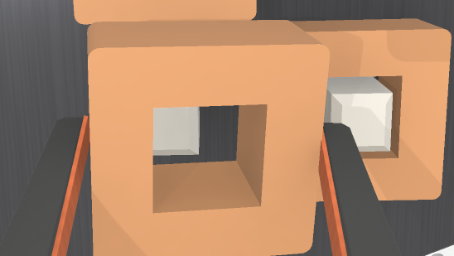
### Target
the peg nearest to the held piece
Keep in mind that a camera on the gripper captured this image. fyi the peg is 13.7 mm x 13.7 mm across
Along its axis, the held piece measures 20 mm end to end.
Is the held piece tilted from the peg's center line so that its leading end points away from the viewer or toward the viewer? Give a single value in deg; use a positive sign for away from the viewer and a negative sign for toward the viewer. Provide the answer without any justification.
-4

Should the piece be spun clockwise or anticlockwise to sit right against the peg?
anticlockwise

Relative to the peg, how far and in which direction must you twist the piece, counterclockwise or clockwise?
Twist it 2° counterclockwise.

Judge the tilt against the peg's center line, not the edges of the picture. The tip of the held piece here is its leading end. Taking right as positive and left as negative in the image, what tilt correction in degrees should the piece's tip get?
11°

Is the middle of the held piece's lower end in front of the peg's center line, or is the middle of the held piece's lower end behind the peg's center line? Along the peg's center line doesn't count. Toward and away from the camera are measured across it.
in front

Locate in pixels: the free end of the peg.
(167, 129)

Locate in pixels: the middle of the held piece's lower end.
(191, 118)

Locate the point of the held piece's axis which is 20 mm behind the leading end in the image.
(209, 159)

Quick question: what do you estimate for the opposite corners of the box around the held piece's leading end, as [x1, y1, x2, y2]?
[86, 19, 294, 213]

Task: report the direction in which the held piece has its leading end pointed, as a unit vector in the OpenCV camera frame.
[-0.17, -0.31, 0.94]

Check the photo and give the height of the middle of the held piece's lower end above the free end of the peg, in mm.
11.6 mm

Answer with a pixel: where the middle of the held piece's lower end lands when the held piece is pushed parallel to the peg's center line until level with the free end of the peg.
(192, 104)

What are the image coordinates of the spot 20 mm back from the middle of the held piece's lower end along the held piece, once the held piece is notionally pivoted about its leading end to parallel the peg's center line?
(188, 150)
